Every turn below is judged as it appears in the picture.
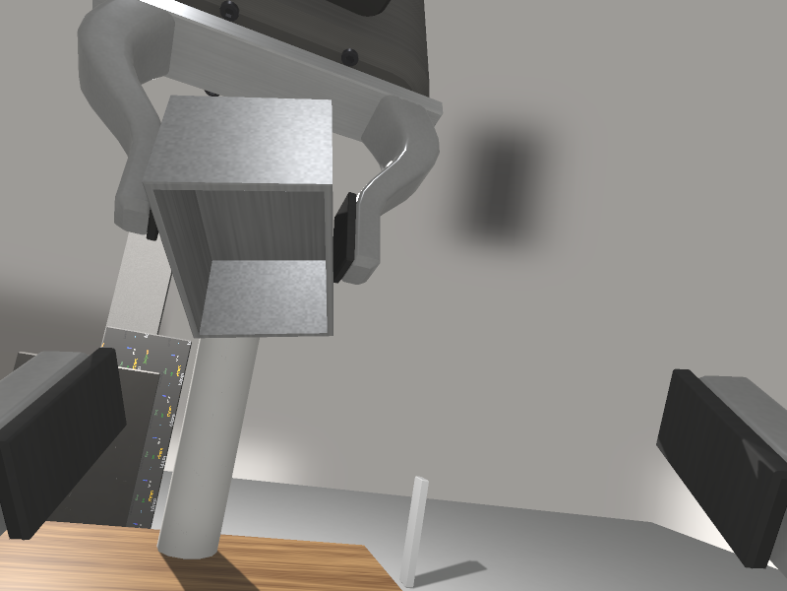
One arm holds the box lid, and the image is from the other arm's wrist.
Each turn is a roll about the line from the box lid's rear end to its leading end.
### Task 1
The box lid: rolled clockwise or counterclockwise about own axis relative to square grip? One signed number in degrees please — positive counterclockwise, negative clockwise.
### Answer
20
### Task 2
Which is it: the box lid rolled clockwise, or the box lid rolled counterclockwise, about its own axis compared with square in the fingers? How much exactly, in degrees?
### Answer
Counterclockwise, 20°
